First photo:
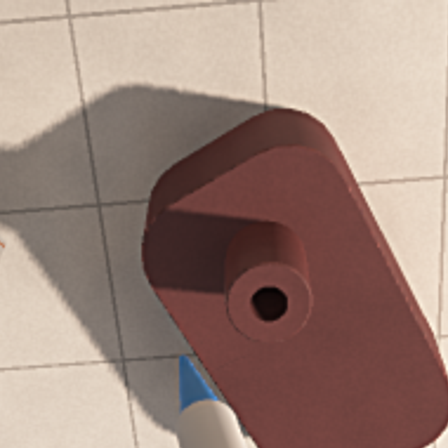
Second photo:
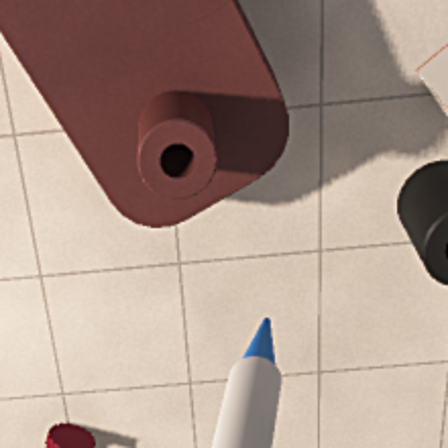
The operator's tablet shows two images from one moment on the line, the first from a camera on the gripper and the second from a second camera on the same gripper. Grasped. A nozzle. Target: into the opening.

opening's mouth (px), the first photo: x=269, y=304
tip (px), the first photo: x=183, y=358
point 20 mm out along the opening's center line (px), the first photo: x=272, y=353
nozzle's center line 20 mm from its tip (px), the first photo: x=206, y=429
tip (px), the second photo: x=266, y=321
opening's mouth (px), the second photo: x=177, y=161
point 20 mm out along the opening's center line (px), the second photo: x=179, y=198
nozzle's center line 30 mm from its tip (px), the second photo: x=248, y=416
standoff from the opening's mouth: 45.3 mm
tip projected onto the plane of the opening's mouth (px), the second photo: x=246, y=218
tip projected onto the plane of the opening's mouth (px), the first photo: x=190, y=240

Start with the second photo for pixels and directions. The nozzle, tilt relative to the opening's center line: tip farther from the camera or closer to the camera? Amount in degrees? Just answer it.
farther, 2 deg

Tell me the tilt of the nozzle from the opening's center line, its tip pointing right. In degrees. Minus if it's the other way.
10

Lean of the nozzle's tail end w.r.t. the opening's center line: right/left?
left

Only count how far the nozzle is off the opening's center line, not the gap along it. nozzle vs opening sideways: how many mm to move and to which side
12.2 mm, left

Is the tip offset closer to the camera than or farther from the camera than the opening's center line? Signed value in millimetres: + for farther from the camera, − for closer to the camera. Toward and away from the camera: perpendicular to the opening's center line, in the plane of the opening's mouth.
14.1

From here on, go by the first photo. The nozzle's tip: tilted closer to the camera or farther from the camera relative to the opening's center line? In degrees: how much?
0 deg

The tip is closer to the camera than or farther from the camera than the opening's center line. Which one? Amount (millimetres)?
closer, 12.2 mm
